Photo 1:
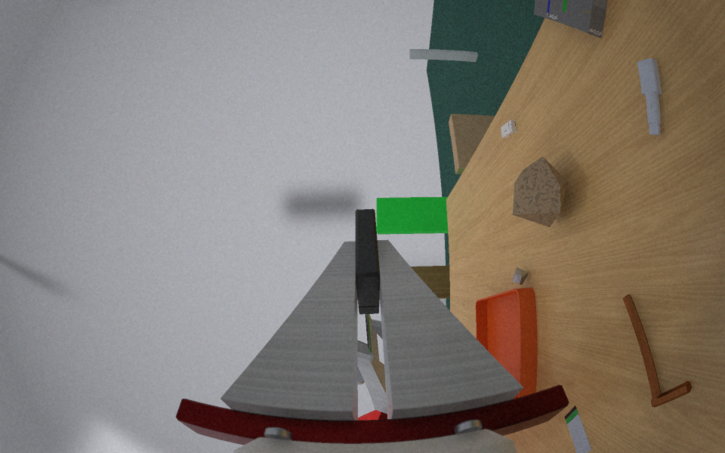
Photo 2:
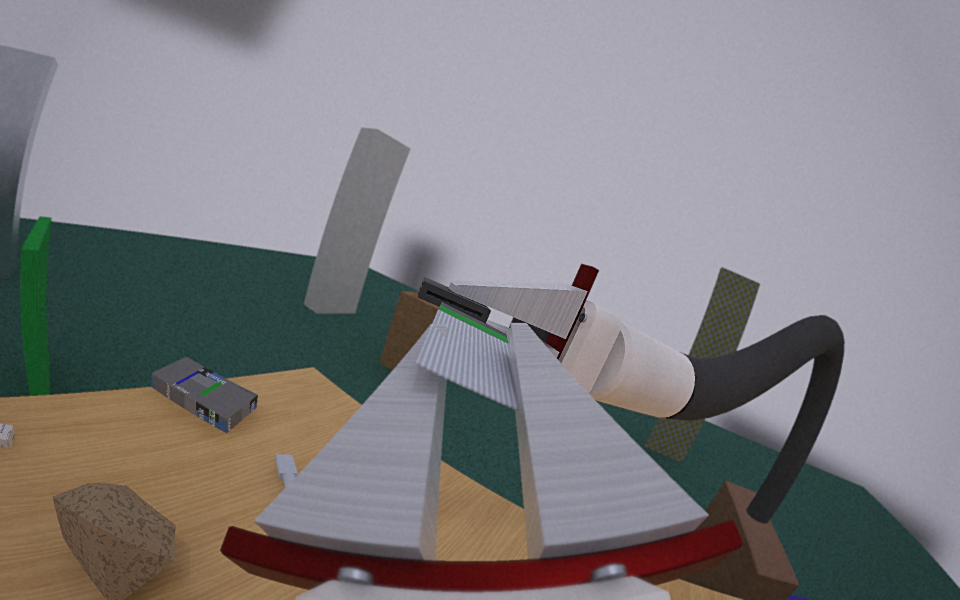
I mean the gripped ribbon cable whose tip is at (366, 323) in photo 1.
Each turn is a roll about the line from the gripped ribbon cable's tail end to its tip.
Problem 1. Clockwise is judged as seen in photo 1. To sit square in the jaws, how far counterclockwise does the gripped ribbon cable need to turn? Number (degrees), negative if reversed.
-28

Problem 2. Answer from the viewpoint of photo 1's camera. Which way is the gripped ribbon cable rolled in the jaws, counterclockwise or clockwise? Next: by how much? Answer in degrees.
28 degrees counterclockwise

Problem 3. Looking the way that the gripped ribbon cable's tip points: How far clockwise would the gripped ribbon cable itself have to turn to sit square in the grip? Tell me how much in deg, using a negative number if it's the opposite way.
-28

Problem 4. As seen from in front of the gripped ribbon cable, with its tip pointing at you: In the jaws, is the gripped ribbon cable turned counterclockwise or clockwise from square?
Counterclockwise
